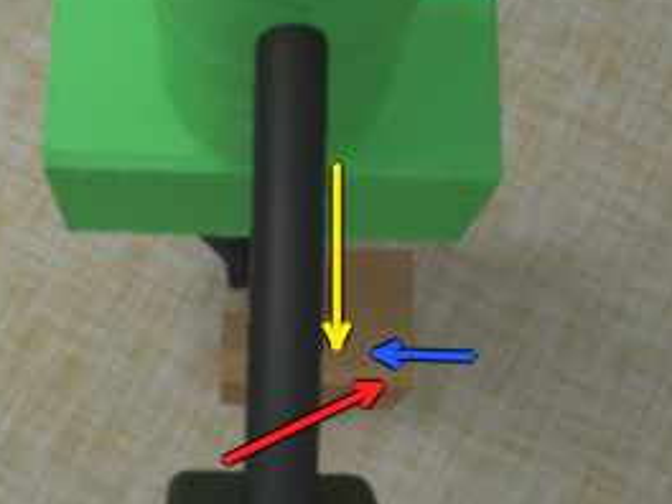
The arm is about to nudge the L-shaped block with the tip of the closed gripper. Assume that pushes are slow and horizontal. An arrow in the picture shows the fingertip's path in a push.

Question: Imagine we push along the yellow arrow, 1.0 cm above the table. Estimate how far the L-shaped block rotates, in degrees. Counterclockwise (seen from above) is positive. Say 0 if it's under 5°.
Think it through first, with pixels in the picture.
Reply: The push goes from [336, 166] to [336, 345].
In the picture, it goes mostly down.
The center of mass is at [327, 345]. Projected to the push's height, it's at [325, 349].
The push's line passes right of the center of mass.
Pushing down, right of the center of mass, turns it clockwise.
Answer: -9
